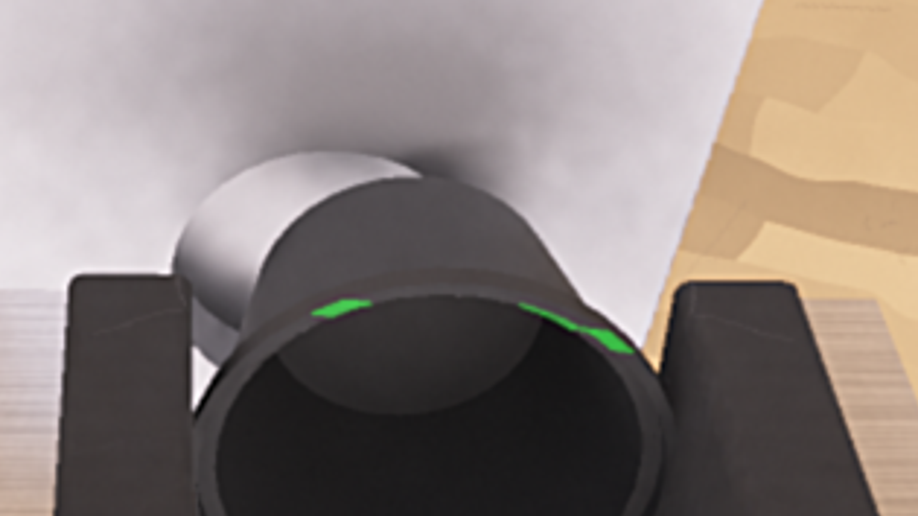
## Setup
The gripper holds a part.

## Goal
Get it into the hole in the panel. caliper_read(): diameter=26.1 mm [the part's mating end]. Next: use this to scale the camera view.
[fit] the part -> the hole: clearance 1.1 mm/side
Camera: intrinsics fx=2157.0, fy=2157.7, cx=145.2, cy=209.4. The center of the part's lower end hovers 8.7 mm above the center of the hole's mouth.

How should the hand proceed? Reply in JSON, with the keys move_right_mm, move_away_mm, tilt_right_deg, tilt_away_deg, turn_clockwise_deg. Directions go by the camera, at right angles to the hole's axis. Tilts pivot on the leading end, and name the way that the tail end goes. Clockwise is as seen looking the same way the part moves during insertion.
{"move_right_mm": -6.8, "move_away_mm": 3.3, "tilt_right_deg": 0, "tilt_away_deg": 0, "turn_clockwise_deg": 0}
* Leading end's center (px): (403, 300)
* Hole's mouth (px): (323, 280)
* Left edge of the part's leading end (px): (255, 317)
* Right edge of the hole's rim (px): (478, 262)
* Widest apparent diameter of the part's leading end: 301 px
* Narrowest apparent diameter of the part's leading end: 237 px
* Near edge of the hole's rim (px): (307, 152)
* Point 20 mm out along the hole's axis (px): (337, 422)
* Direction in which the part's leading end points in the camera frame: [0.01, -0.57, 0.82]
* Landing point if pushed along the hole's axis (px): (395, 242)
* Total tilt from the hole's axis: 0 degrees
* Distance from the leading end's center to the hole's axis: 7.6 mm
